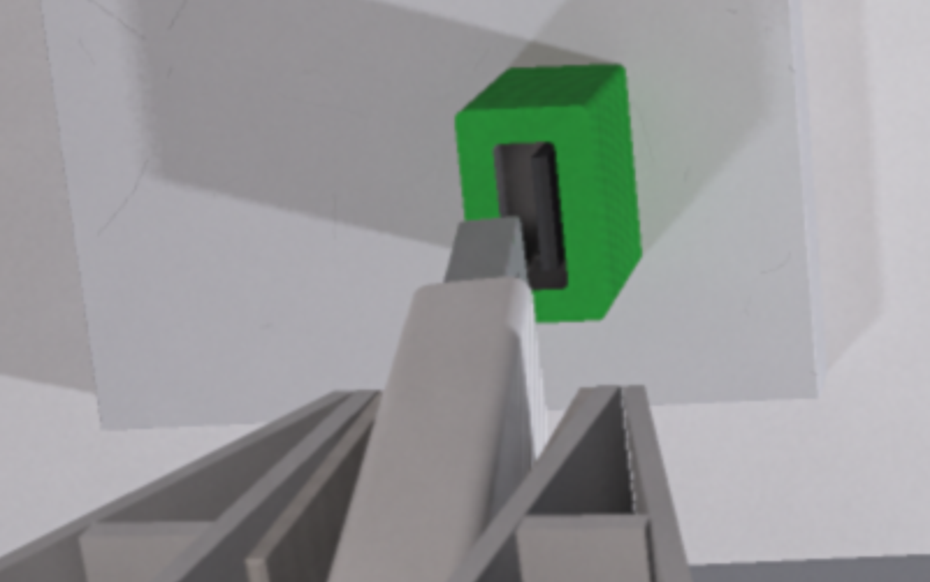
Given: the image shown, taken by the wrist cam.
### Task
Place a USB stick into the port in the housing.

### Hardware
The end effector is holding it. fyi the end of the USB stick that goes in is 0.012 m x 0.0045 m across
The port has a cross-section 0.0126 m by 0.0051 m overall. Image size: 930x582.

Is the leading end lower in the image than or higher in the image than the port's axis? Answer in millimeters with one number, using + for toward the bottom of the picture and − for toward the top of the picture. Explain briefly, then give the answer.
Leading end at (498,288), port at (531,217)
Gap along the axis ≈ 10.6 mm
Pushed straight in, it lands at (532,244)
Its miss has a component of 27.5 px toward the bottom of the picture
Scale that way ≈ 11.76 px/mm
Offset = 27.5 / 11.76 = 2.3 mm
Final answer: +2.3
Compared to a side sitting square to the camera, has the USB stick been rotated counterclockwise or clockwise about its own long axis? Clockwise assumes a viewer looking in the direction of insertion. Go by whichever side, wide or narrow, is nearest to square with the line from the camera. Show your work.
Across its leading end, its midline runs from (467,291) to (528,285)
Square to the camera, that would run from (468,283) to (527,293)
So it's rolled about 17° counterclockwise
Final answer: Counterclockwise
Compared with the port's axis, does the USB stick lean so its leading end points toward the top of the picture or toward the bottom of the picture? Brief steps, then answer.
Leading end at (498,288)
30 mm back along its center line: (451,505)
If it were straight, that would be at (370,449)
The difference has a component of 60.8 px toward the bottom of the picture
At about 14.85 px/mm, that's 60.8 / 14.85 = 4.1 mm
Its tail end leans asin(4.1 / 30) = 8° that way, so its leading end points toward the top of the picture
Final answer: Up
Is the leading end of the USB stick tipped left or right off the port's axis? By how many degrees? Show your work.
Leading end at (498,288)
30 mm back along its center line: (451,505)
If it were straight, that would be at (370,449)
The difference has a component of 74.3 px right
At about 15.94 px/mm, that's 74.3 / 15.94 = 4.7 mm
Its tail end leans asin(4.7 / 30) = 9° that way, so its leading end points left
Final answer: 9° left
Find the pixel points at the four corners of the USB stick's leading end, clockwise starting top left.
(458,220), (519,214), (536,354), (477,360)
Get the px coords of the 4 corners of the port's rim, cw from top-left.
(492,143), (555,141), (569,289), (507,291)
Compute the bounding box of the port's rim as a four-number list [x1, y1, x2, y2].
[492, 141, 569, 291]
